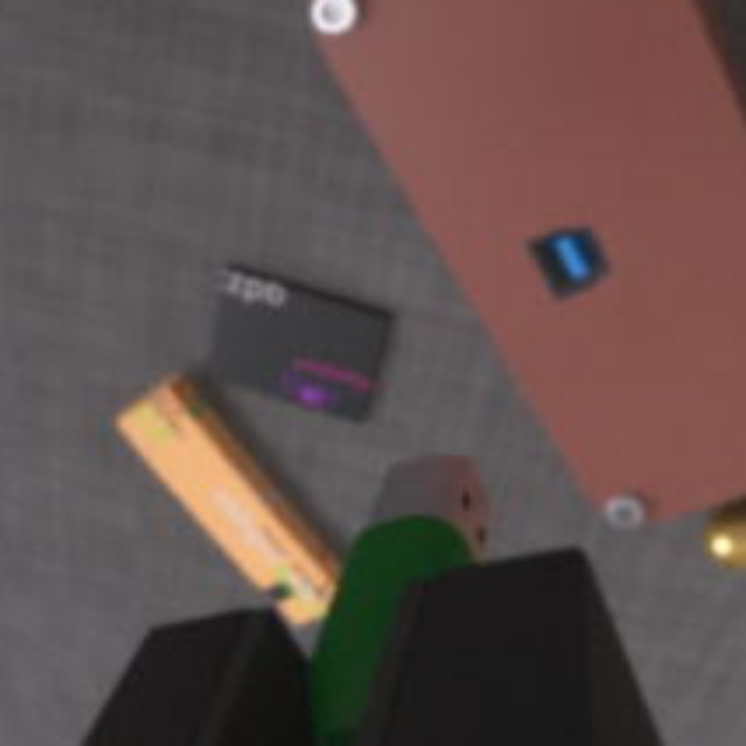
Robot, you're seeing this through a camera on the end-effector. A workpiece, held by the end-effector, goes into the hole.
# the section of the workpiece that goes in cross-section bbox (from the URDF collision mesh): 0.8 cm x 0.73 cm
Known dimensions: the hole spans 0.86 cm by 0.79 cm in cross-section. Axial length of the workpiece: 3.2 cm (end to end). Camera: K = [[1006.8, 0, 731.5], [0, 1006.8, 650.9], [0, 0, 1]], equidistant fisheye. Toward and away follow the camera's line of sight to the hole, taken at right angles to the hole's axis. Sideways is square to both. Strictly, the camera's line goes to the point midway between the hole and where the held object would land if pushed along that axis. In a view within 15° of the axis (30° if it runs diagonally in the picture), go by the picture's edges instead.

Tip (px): (443, 492)
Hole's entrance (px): (570, 260)
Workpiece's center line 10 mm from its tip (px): (424, 559)
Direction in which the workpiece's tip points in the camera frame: [-0.08, -0.66, 0.75]
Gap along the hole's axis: 67.9 mm
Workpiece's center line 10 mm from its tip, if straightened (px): (417, 568)
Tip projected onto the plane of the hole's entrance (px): (554, 206)
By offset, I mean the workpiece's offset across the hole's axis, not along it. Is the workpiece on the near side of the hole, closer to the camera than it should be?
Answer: Yes
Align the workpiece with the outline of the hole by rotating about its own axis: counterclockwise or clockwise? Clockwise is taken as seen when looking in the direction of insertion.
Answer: Counterclockwise
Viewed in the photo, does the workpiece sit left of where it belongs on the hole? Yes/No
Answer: Yes
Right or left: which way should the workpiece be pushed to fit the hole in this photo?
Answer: It should be pushed to the right.
